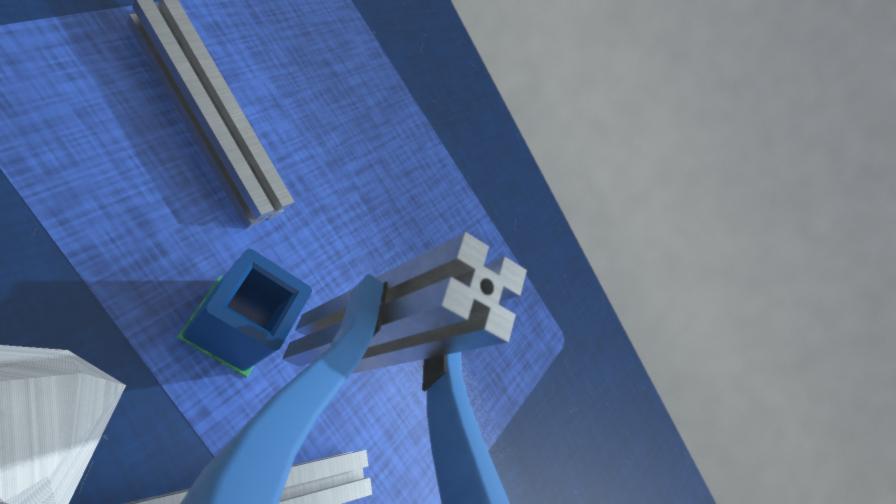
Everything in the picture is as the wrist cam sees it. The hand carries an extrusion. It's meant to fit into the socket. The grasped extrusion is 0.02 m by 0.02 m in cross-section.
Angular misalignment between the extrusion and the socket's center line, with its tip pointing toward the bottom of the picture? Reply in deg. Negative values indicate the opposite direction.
-7

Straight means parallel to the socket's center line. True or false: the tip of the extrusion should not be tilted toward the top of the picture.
True

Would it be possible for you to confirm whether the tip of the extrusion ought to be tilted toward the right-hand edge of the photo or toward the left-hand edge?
It ought to be tilted toward the left-hand edge.

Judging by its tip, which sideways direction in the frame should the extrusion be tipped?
Left

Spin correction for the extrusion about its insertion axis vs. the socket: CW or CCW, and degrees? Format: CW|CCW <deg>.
CW 6

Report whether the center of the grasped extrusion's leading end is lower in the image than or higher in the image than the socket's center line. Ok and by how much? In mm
Lower, 18.8 mm

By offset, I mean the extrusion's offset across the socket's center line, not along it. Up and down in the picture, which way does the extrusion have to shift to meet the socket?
Up

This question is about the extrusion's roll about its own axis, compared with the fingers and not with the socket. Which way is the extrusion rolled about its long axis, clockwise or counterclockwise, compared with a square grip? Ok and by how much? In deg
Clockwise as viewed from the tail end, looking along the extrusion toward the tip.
Counterclockwise, 6°
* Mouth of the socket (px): (262, 298)
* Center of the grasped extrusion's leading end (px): (314, 346)
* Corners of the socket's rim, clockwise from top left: (253, 266), (294, 292), (271, 331), (227, 305)
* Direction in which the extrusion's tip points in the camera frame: [-0.54, 0.26, 0.80]
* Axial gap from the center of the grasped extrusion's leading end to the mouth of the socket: 8.0 mm
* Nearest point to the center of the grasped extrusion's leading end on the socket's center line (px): (269, 292)
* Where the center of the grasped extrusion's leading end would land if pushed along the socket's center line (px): (306, 350)
